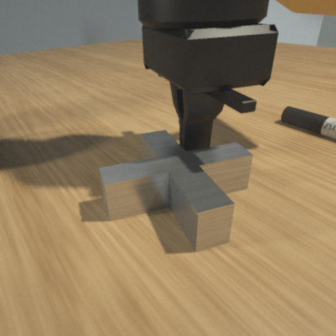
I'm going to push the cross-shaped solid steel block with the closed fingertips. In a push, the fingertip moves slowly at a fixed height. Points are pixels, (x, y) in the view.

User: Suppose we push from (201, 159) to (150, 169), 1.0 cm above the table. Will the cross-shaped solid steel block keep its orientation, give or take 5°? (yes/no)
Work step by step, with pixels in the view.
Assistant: In the view, it goes mostly left.
The center of mass is at (177, 179).
The push's line passes above the center of mass.
Pushing left, above the center of mass, turns it counterclockwise.
Answer: no
